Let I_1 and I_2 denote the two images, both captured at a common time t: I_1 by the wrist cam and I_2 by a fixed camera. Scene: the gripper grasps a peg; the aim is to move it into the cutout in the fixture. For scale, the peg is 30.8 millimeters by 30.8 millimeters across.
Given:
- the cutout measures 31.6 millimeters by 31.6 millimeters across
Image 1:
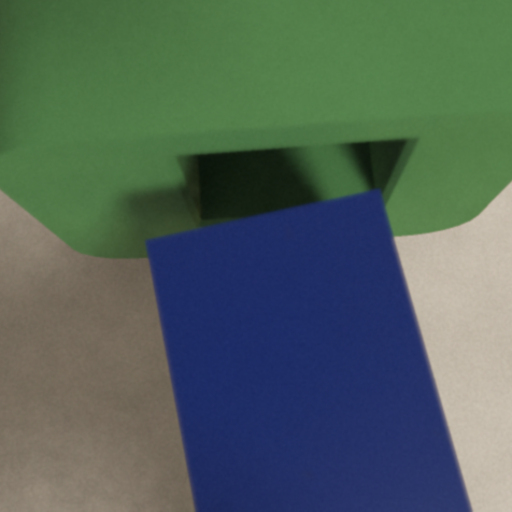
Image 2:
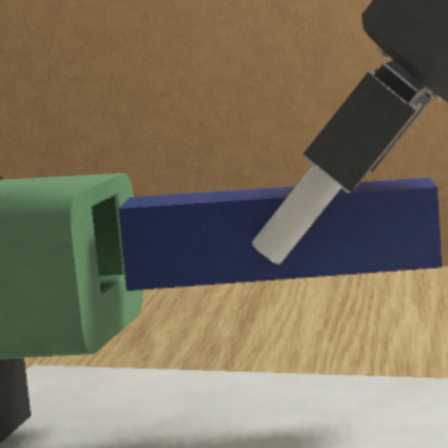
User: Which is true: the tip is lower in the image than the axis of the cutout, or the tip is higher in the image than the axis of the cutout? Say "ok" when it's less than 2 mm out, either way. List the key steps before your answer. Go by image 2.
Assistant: Tip at (128, 242), cutout at (109, 242)
Gap along the axis ≈ 8.4 mm
Pushed straight in, it lands at (105, 244)
Its miss has a component of 1.4 px toward the bottom of the picture
Scale that way ≈ 2.64 px/mm
Offset = 1.4 / 2.64 = 0.5 mm
Final answer: ok

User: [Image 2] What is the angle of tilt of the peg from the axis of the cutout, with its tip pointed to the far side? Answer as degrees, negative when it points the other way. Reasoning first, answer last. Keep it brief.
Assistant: If it were straight, the peg would be seen about 73° from end-on
It's seen about 81° from end-on
Its rear end leans 81 - 73 = 8° to the far side, so its tip points to the near side
Final answer: -8

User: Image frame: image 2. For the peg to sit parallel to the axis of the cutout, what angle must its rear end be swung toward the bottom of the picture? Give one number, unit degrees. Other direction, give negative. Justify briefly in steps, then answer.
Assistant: Tip at (128, 242)
50 mm back along its center line: (262, 233)
If it were straight, that would be at (260, 235)
The difference has a component of 2.2 px toward the top of the picture
At about 2.64 px/mm, that's 2.2 / 2.64 = 0.8 mm
Its rear end leans asin(0.8 / 50) = 1° that way, so its tip points toward the bottom of the picture
Final answer: 1

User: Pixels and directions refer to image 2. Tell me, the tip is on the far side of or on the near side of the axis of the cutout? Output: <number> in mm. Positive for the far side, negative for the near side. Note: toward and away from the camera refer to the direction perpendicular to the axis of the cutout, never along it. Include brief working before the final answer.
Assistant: Image 2: tip at (128, 242), cutout at (109, 242)
Image 1: tip at (266, 243), cutout at (292, 189)
Let g be the gap along the axis, d the offset away from image 2's camera, and s the offset downward in image 2
s ≈ 0.5 mm
In image 2 it looks 6.6 mm out along the axis: 0.95 g + 0.3 d = 6.6
In image 1 it looks -4.6 mm across the axis (right is positive): 0.98 d - 0.22 s = -4.6
Solving: g = 8.4 mm, d = -4.6 mm
Final answer: -4.6
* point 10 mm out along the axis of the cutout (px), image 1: (298, 251)
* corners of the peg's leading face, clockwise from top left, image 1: (145, 240), (379, 188), (353, 245), (179, 285)
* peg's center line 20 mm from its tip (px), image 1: (297, 375)
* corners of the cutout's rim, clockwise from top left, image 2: (92, 208), (117, 195), (125, 274), (101, 292)
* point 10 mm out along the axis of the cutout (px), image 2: (135, 241)
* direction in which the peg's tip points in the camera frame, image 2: [-0.99, 0.07, -0.12]
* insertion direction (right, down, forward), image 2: [-1.00, 0.05, 0.02]
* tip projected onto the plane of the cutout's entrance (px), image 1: (262, 190)

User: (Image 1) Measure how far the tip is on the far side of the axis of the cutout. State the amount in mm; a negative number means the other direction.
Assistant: -0.4

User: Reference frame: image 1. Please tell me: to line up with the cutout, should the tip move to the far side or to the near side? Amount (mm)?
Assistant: 0.4 mm to the far side
